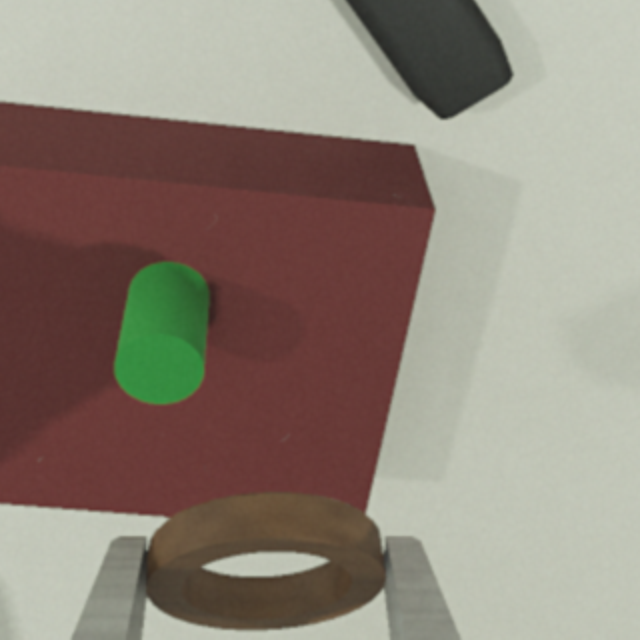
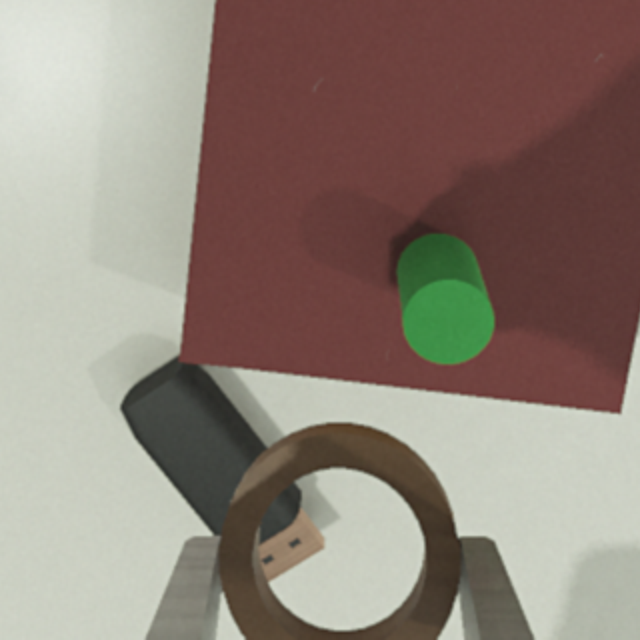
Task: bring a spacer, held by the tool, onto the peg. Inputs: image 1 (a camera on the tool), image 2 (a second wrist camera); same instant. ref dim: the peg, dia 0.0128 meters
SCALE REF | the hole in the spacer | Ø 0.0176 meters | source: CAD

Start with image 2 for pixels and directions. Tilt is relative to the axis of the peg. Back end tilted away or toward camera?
toward

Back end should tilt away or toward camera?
away

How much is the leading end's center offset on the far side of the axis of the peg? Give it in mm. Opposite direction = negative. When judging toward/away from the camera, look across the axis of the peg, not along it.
6.0

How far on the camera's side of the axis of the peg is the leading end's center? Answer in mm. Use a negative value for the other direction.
-6.0

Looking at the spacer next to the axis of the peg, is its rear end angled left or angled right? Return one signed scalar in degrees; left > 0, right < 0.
0
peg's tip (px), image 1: (159, 369)
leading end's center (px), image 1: (264, 543)
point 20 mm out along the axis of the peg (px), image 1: (143, 486)
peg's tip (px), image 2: (448, 322)
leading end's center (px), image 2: (341, 541)
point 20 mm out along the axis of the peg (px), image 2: (466, 403)
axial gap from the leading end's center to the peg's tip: 34.0 mm
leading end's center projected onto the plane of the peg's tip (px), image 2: (343, 370)
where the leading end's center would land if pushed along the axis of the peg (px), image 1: (262, 327)

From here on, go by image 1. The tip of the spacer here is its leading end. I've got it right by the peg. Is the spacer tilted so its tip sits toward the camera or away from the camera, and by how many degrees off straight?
Tip toward the camera, 17°

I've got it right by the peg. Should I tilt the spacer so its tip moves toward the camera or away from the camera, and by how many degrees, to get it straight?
Tip away from the camera, 17°
